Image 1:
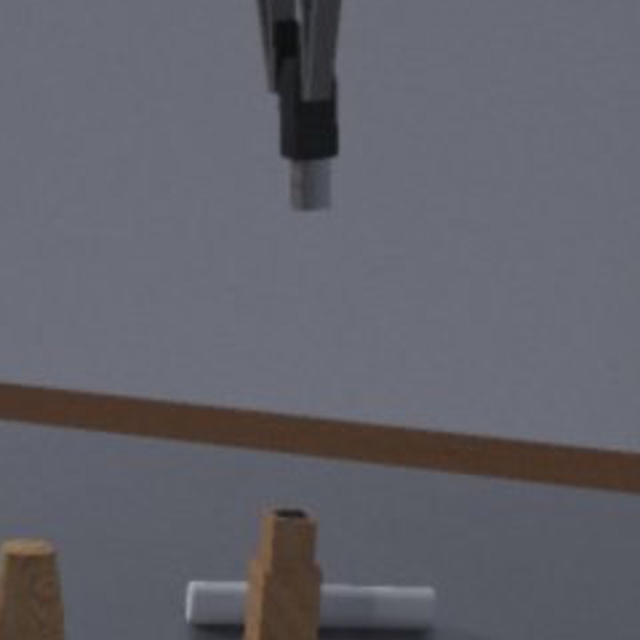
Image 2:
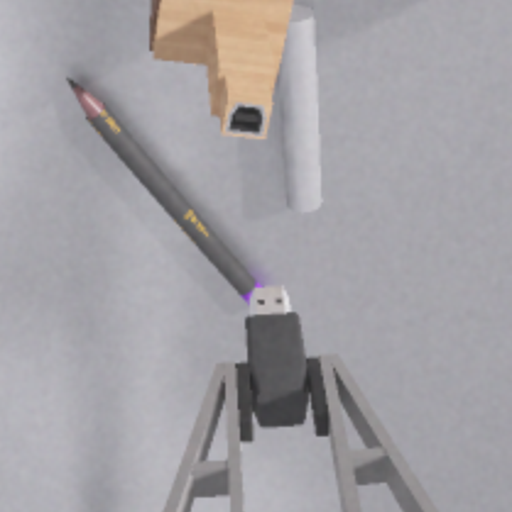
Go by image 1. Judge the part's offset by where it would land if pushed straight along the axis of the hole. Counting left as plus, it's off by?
1 mm
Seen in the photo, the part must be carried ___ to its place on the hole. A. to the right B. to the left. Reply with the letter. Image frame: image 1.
A
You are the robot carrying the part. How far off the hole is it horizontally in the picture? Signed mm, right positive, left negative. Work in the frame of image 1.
-1 mm
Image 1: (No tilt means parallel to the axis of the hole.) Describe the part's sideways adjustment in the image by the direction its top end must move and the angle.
Right, 6°
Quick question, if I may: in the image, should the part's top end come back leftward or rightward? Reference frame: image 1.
It should come back 6° rightward.
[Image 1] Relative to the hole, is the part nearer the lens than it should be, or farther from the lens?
Nearer
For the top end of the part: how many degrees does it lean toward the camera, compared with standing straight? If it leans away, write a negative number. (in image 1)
+5°
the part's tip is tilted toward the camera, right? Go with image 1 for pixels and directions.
no
